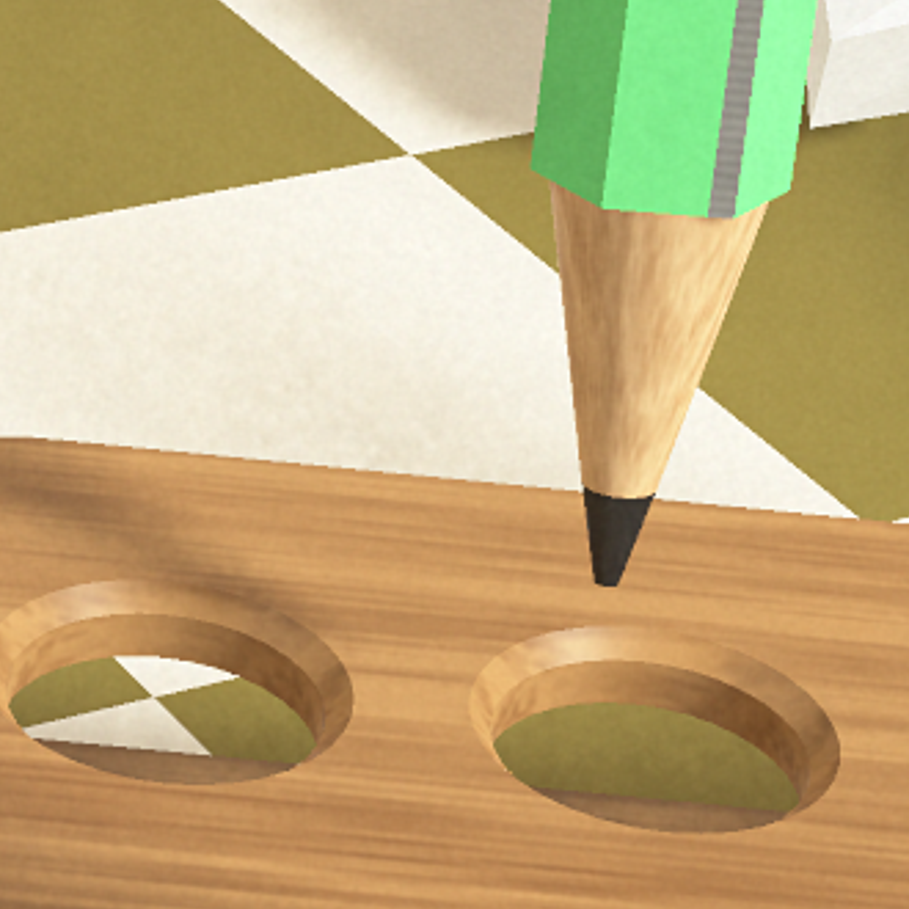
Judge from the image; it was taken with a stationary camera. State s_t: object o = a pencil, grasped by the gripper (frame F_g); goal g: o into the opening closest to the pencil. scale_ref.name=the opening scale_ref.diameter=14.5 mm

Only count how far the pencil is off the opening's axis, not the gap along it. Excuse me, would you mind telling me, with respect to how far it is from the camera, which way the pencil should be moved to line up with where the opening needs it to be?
Farther from the camera
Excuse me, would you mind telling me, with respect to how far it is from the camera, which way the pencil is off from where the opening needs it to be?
Too near the camera
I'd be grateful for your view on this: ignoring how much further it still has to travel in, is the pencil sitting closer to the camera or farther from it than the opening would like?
closer
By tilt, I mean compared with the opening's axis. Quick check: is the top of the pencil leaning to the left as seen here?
Yes.
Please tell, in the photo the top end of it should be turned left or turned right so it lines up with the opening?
right
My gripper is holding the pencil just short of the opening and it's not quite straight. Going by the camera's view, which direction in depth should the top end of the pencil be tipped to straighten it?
Toward the camera
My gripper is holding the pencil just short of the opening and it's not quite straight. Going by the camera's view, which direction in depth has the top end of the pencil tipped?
Away from the camera
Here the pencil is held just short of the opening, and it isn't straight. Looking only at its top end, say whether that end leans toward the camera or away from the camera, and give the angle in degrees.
Away from the camera, 10°
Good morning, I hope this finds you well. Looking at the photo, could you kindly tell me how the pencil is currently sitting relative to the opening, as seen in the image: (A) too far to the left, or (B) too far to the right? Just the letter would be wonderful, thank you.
A
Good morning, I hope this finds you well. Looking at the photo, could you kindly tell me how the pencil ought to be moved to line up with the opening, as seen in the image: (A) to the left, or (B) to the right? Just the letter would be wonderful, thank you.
B
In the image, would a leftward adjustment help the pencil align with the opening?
No
